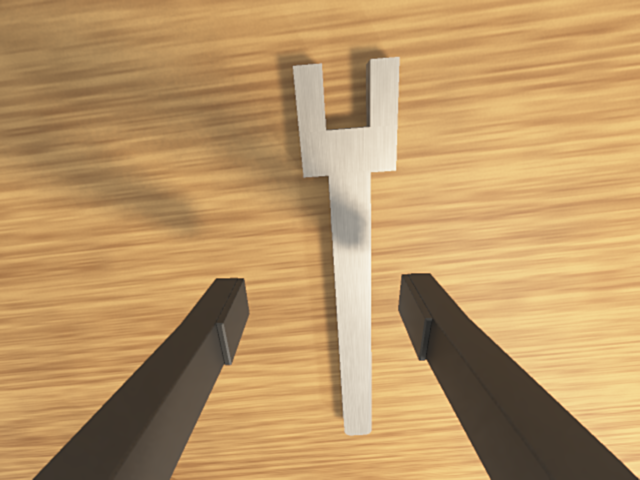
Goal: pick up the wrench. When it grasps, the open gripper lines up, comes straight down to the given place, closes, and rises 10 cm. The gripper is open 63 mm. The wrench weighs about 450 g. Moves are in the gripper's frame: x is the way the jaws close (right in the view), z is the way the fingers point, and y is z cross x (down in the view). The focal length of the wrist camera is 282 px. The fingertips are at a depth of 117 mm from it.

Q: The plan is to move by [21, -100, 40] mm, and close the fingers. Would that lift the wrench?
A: No.

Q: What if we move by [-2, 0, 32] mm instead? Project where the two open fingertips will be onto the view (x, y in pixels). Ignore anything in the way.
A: [257, 260] and [378, 257]

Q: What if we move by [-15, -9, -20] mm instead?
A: [184, 309] and [371, 304]

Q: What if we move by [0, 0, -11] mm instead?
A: [241, 312] and [406, 308]

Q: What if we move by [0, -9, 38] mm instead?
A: [262, 239] and [381, 236]

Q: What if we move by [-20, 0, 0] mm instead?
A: [200, 297] and [352, 293]

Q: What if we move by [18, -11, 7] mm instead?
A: [289, 263] and [439, 259]
